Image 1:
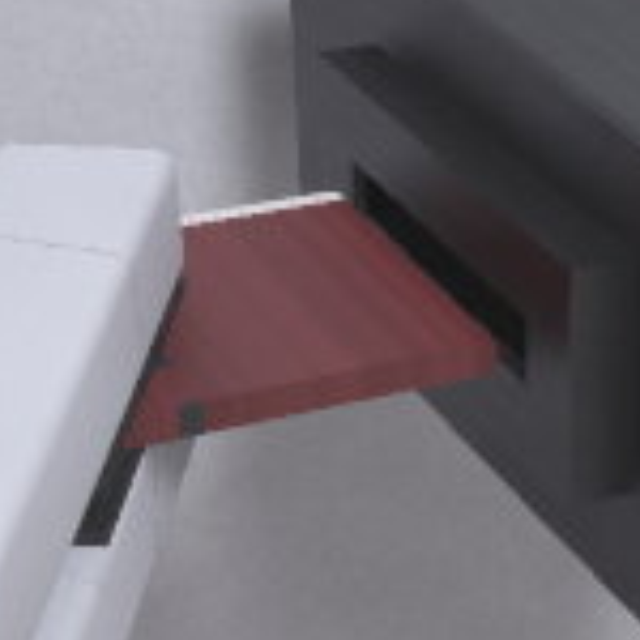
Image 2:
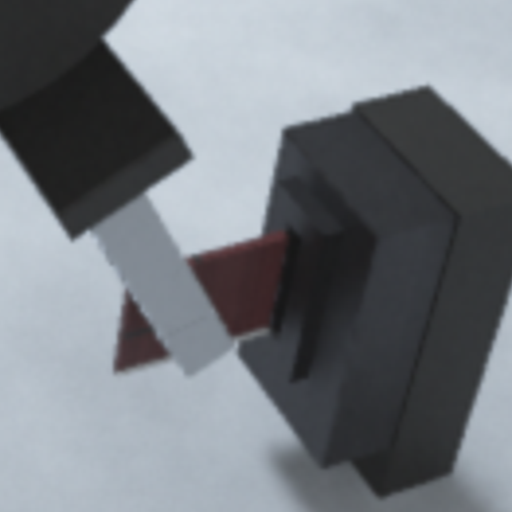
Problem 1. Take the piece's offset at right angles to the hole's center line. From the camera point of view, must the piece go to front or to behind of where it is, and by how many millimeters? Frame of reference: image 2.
To behind, 0.6 mm

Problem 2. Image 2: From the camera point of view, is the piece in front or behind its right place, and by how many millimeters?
In front, 0.6 mm

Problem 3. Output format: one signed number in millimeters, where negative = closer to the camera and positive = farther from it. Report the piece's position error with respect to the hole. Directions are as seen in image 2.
-0.6
